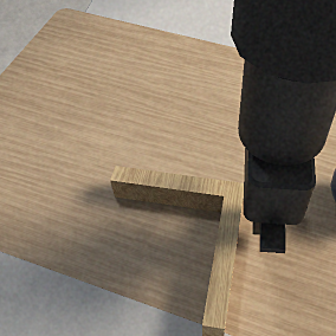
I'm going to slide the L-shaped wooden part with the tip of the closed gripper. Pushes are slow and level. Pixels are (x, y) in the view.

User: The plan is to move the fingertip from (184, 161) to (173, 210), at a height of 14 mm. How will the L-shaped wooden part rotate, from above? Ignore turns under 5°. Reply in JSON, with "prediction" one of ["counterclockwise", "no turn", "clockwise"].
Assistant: {"prediction": "counterclockwise"}
